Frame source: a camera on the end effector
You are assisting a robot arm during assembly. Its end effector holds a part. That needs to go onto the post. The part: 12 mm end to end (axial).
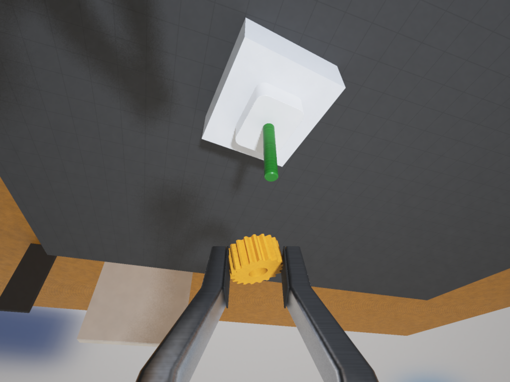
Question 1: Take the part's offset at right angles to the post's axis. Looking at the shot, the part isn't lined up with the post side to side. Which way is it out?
Left
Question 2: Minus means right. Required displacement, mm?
-10.5 mm
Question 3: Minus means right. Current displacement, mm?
10.5 mm
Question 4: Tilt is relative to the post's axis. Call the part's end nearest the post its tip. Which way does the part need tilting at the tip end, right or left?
Right
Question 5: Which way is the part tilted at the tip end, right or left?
Left
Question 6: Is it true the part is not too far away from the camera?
Yes
